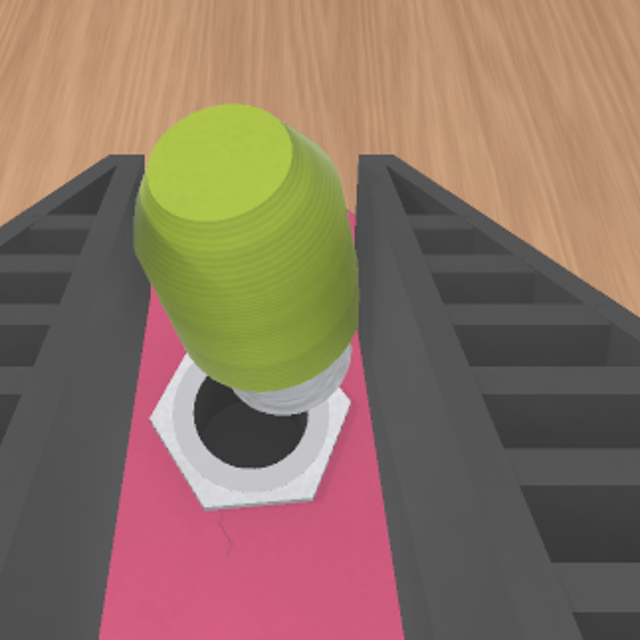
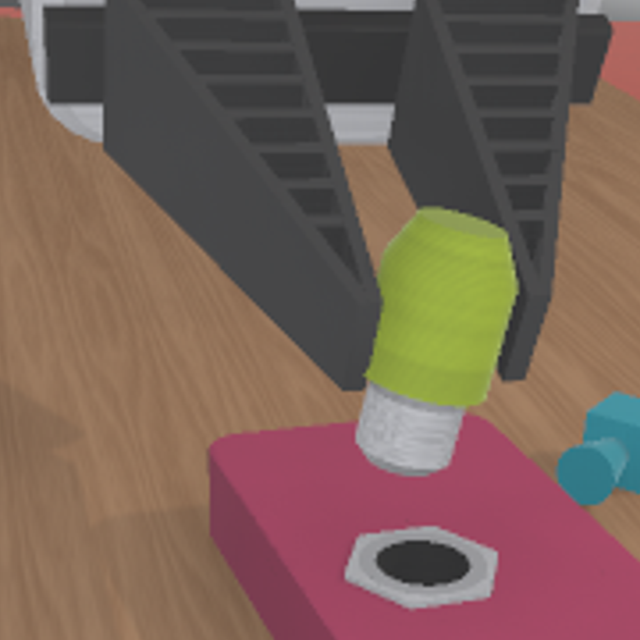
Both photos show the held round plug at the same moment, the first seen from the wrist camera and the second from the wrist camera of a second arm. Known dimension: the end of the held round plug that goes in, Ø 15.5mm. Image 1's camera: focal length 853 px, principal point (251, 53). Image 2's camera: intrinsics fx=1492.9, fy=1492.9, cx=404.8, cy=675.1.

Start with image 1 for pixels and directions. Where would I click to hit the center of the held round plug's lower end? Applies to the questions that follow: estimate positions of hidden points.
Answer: (289, 359)

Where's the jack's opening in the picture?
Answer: (251, 409)

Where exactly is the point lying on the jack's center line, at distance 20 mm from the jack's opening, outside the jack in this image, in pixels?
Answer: (250, 335)

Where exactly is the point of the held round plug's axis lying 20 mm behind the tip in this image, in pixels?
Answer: (258, 270)

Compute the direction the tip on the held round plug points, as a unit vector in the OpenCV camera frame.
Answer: [0.20, 0.71, 0.67]

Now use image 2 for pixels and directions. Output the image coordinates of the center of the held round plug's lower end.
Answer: (398, 462)

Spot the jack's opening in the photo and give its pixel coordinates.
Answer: (423, 562)

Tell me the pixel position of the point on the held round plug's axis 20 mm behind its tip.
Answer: (431, 342)

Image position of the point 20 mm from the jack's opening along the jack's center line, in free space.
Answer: (431, 451)

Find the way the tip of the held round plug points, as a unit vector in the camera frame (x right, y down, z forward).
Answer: [-0.25, 0.85, 0.47]

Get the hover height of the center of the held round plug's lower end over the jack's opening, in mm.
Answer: 17.6

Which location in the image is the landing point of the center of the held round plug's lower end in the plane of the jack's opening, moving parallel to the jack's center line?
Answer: (392, 559)

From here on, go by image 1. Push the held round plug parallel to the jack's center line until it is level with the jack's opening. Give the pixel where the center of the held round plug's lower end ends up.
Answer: (285, 424)

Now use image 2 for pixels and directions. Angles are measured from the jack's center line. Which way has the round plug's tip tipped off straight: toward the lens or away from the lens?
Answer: Toward the lens, by 4°.

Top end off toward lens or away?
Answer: away

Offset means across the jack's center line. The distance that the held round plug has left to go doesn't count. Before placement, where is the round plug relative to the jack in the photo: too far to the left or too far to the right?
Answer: It's too far to the left.

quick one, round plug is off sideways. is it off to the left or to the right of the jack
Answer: to the left

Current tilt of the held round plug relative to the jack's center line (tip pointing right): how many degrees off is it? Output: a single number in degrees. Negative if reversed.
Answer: -11
